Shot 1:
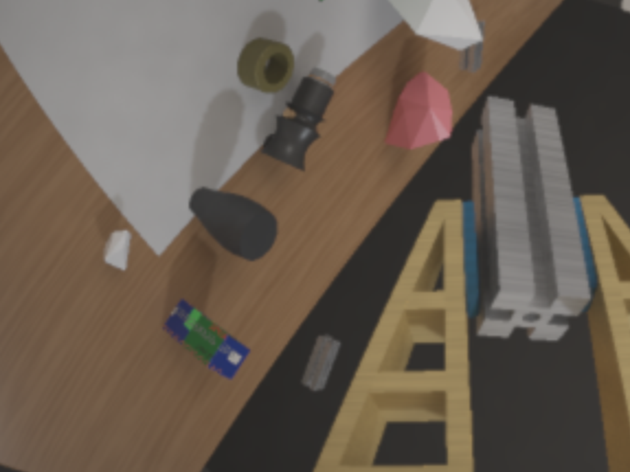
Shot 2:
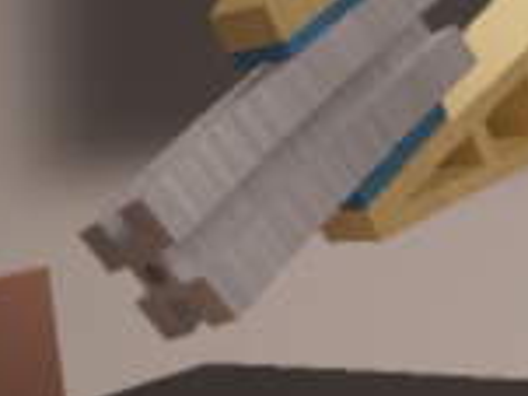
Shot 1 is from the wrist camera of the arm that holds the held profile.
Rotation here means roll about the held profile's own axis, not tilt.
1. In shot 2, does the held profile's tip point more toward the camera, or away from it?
toward
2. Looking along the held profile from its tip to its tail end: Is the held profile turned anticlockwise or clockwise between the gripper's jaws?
anticlockwise
